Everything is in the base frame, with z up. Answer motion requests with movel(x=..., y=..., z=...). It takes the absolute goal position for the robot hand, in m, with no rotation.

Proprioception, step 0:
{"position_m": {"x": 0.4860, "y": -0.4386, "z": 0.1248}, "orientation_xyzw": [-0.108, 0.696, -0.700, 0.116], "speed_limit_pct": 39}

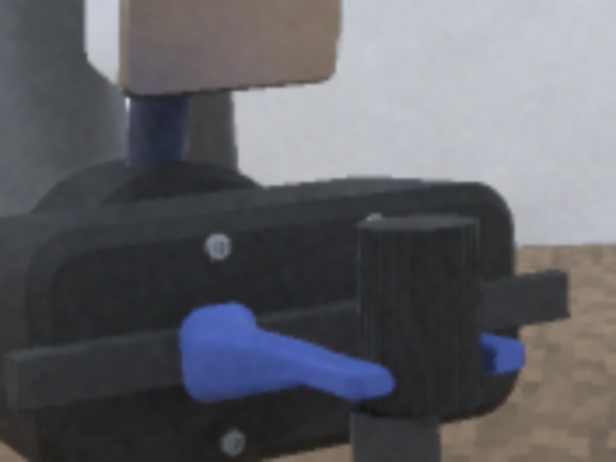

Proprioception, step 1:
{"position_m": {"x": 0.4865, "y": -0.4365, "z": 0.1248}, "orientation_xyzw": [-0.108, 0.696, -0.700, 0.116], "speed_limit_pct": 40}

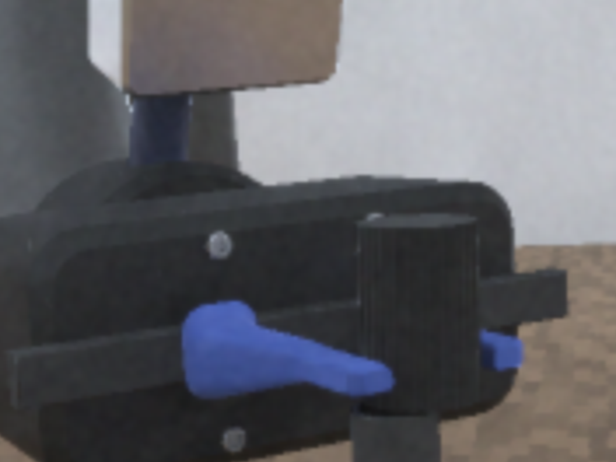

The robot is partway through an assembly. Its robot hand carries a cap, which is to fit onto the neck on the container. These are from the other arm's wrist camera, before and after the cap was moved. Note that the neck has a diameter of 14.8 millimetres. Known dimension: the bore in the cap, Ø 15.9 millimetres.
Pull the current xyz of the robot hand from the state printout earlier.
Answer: {"x": 0.4865, "y": -0.4365, "z": 0.1248}
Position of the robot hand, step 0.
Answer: {"x": 0.4860, "y": -0.4386, "z": 0.1248}
